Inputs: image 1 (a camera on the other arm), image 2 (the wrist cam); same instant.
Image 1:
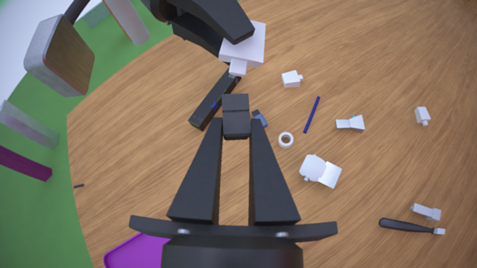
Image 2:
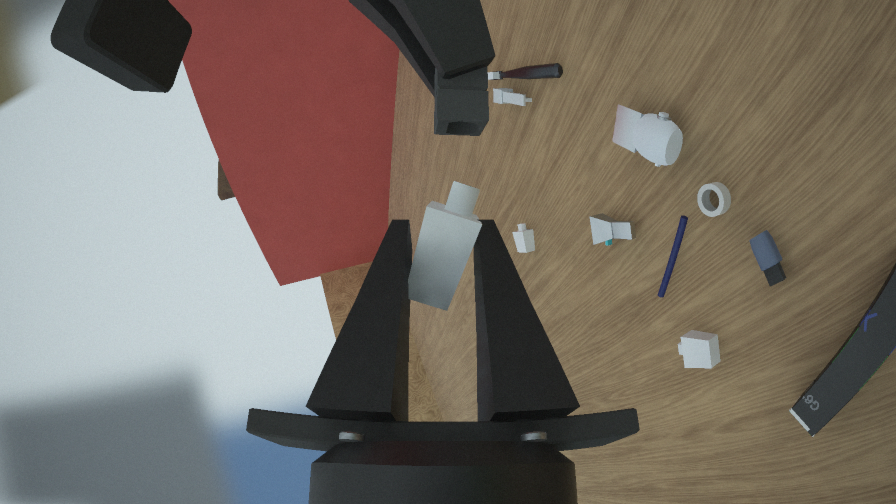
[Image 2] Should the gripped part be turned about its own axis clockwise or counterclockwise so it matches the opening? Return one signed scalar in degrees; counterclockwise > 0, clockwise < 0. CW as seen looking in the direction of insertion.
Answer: -5
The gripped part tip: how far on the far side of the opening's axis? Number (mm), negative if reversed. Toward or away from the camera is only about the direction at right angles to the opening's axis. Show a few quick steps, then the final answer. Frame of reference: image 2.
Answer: Image 2: tip at (463, 183), opening at (460, 128)
Image 1: tip at (237, 74), opening at (234, 98)
Let g be the gap along the axis, d the offset away from image 2's camera, and s the offset to the right in image 2
s ≈ 0.9 mm
In image 2 it looks 16.8 mm out along the axis: 0.95 g + 0.32 d = 16.8
In image 1 it looks 2.6 mm across the axis (right is positive): 0.98 d - 0.19 s = 2.6
Solving: g = 16.7 mm, d = 2.8 mm
=> 2.8
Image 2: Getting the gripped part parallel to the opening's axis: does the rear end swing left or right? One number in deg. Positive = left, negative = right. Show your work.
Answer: Tip at (463, 183)
30 mm back along its center line: (433, 275)
If it were straight, that would be at (463, 283)
The difference has a component of 30.3 px left
At about 3.26 px/mm, that's 30.3 / 3.26 = 9.3 mm
Its rear end leans asin(9.3 / 30) = 18° that way, so its tip points right
=> -18
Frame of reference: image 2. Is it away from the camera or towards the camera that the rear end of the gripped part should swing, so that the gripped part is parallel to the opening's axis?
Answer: towards
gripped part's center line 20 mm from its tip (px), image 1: (242, 45)
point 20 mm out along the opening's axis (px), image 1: (232, 68)
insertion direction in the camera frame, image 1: [0.06, 0.98, -0.19]
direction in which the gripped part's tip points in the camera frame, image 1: [-0.17, 0.98, 0.09]
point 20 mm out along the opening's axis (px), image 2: (460, 193)
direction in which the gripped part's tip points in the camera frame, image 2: [0.30, -0.93, -0.19]
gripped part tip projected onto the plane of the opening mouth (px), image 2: (463, 131)
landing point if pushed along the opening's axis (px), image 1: (238, 98)
